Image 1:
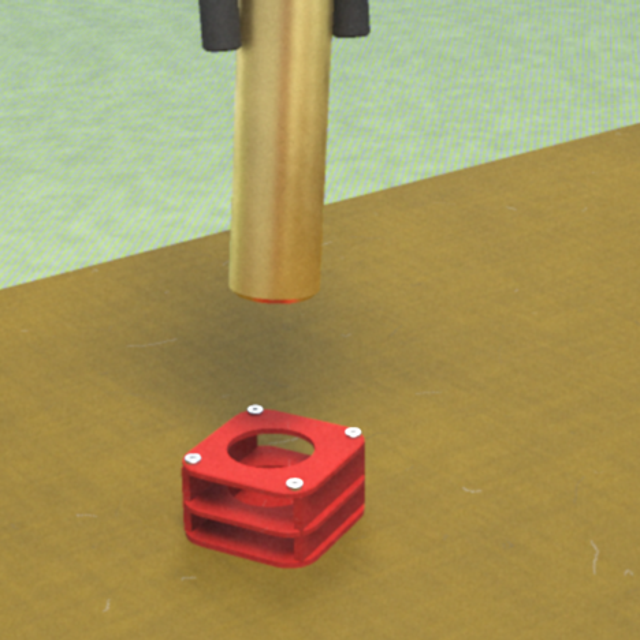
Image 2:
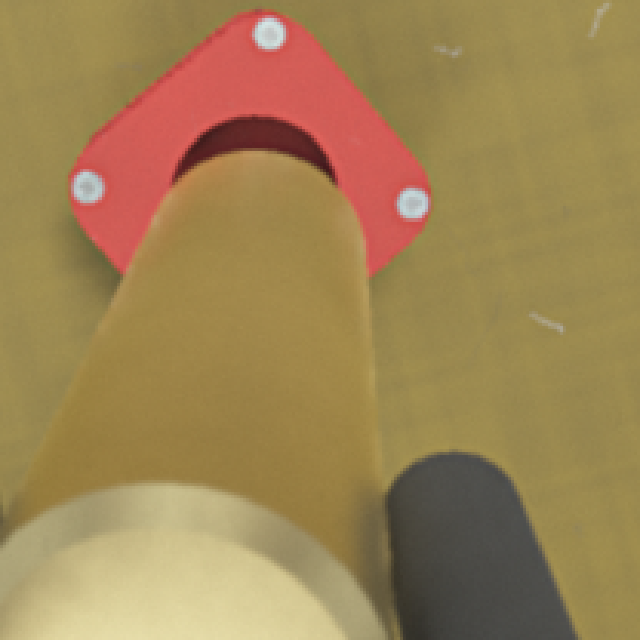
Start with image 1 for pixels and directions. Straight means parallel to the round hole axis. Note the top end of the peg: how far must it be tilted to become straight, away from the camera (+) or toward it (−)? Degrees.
-6°
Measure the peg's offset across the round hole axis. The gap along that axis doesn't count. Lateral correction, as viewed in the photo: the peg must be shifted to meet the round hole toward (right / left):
Left
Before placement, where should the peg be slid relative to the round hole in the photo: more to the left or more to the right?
It should be slid more to the left.
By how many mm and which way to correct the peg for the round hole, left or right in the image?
2 mm left
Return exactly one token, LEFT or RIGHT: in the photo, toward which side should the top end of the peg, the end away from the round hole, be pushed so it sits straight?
LEFT
